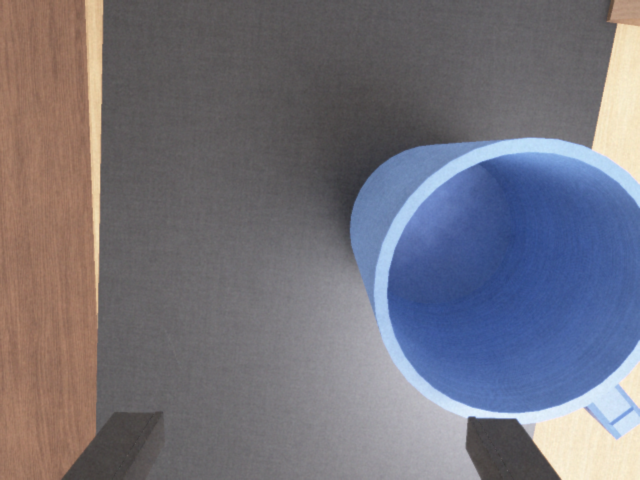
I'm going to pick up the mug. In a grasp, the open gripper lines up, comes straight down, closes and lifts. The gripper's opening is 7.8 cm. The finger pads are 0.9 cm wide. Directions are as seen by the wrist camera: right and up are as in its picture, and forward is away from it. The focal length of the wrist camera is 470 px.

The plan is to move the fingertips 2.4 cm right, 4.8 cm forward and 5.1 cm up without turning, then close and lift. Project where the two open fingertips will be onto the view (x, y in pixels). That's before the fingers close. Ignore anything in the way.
[274, 232] and [490, 236]

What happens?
It's held firmly, and lifts cleanly.

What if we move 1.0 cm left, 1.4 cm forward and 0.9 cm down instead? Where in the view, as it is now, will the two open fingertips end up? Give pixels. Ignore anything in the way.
[147, 440] and [417, 444]

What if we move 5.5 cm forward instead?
[213, 368] and [420, 372]

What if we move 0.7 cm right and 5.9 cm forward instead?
[233, 365] and [436, 368]

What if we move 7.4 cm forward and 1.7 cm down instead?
[223, 397] and [410, 400]

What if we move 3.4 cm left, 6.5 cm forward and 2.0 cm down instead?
[131, 412] and [328, 415]

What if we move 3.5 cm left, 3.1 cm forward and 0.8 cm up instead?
[88, 363] and [327, 367]

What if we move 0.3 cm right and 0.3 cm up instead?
[177, 415] and [478, 420]
